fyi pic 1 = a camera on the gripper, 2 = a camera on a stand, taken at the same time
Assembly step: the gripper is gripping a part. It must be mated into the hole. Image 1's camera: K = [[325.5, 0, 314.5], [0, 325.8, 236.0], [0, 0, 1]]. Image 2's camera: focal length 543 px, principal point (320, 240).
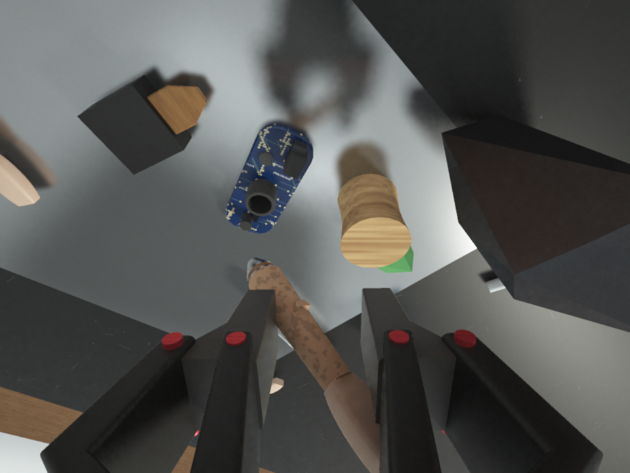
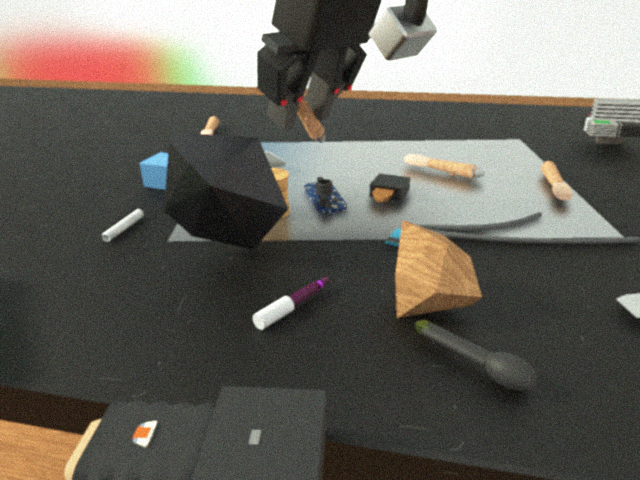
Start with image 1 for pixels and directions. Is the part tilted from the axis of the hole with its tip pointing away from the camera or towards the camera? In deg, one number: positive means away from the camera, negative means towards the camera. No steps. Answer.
11

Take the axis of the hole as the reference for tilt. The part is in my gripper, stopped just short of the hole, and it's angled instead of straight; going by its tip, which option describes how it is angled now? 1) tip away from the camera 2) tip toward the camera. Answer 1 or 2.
1

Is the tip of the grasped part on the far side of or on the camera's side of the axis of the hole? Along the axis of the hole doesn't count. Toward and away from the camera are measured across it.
camera's side

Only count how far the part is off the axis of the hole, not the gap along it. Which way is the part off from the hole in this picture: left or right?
right

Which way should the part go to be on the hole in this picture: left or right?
left
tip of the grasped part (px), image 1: (253, 262)
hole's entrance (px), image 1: (259, 204)
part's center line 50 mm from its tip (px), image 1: (328, 367)
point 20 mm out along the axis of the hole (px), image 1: (253, 233)
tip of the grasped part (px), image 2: (321, 140)
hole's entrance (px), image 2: (324, 181)
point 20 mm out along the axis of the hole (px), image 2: (324, 159)
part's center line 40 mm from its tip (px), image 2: (300, 105)
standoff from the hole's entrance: 37.4 mm
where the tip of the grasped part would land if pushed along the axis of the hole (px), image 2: (322, 182)
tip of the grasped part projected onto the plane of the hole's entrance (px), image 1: (265, 203)

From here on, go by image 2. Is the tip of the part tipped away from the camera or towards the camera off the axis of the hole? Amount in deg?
away, 25°
